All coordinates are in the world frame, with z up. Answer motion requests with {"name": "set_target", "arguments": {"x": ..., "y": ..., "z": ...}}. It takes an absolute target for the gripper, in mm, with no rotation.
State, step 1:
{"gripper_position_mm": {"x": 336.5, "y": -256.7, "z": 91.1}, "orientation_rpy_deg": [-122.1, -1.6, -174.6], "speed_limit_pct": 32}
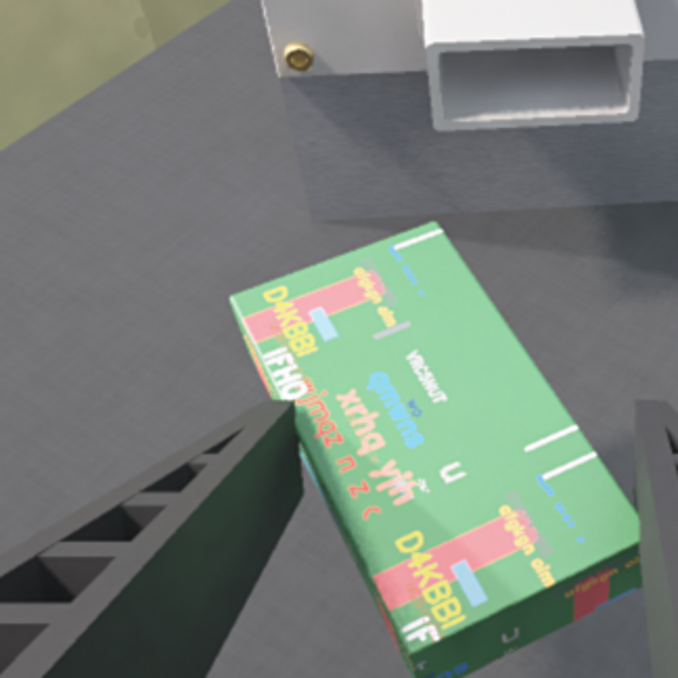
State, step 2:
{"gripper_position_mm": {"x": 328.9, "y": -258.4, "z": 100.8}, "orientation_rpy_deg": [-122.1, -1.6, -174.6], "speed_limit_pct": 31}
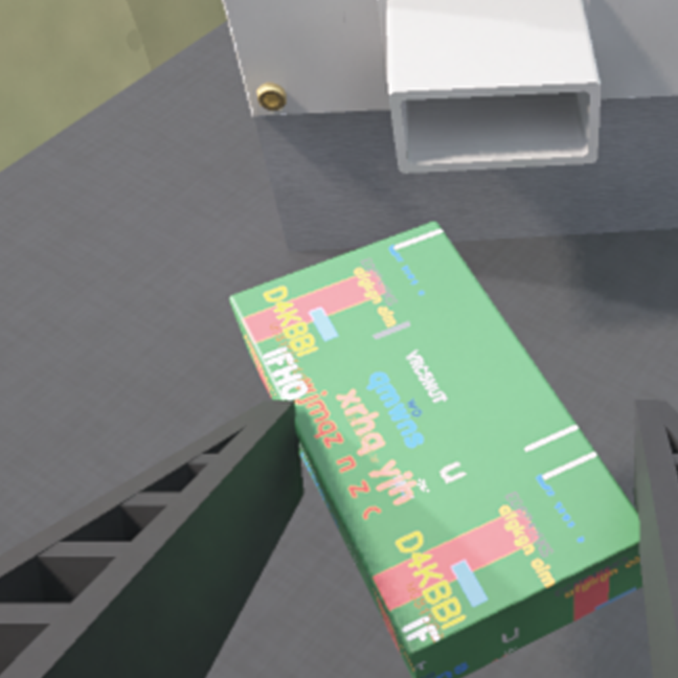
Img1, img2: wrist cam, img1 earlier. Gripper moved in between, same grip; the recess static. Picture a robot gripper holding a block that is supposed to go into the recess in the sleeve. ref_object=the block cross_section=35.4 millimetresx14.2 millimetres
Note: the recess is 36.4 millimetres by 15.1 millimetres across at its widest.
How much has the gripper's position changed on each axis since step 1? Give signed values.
{"x": -7.6, "y": -1.7, "z": 9.7}
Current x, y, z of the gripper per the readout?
{"x": 328.9, "y": -258.4, "z": 100.8}
